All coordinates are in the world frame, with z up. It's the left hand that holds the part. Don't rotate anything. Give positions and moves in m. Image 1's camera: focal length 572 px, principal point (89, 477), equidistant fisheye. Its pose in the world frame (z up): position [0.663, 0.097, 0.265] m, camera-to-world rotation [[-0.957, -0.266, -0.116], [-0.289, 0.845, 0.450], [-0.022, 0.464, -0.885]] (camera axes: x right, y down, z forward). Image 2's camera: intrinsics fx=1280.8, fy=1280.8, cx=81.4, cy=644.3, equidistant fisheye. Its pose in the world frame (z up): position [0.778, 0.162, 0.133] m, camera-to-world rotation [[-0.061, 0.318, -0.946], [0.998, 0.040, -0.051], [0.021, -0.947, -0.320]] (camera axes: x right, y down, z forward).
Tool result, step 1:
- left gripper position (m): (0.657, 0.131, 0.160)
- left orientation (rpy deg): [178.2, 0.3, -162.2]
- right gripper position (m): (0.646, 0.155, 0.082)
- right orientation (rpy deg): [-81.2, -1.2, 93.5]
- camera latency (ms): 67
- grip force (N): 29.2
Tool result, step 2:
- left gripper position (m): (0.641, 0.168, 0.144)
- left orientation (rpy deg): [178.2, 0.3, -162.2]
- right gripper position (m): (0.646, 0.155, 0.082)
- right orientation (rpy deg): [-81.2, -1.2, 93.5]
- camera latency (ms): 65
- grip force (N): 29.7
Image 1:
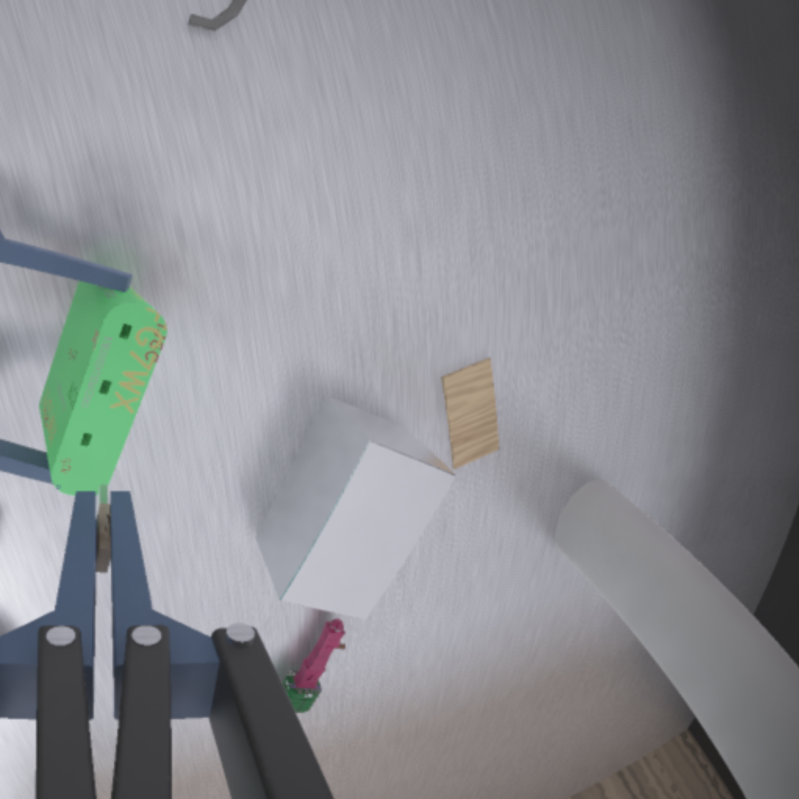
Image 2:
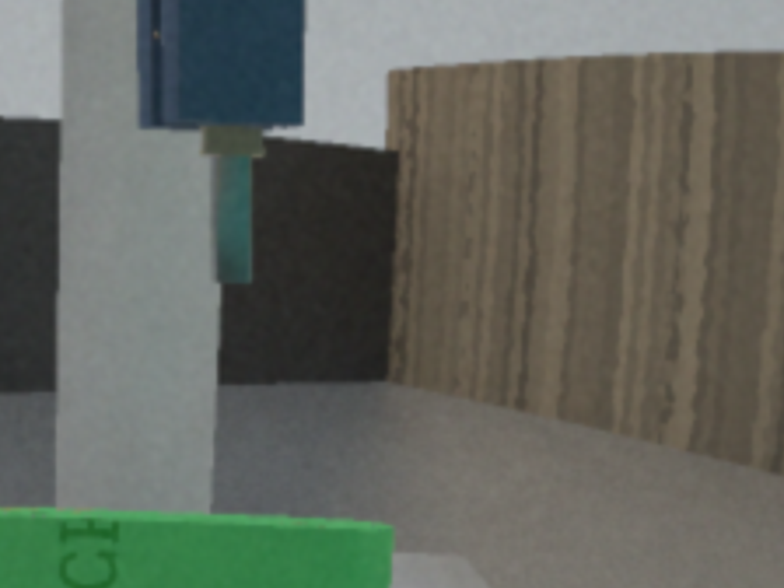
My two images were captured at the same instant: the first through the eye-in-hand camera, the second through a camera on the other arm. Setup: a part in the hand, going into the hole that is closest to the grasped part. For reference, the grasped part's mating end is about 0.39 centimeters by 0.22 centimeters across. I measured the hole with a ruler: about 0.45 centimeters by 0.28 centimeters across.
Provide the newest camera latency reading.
65 ms
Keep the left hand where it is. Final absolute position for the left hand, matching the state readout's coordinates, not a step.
(0.641, 0.168, 0.144)
